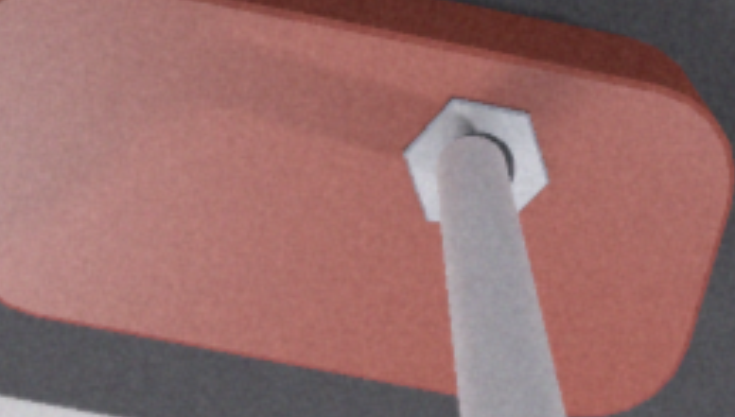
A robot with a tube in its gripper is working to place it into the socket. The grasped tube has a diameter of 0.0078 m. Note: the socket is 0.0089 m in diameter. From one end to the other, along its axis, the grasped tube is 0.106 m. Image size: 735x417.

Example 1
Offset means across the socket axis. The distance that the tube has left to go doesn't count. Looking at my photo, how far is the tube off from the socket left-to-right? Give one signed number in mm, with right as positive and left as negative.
-0.7 mm
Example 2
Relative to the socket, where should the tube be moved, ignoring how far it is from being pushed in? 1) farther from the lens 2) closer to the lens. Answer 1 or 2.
1
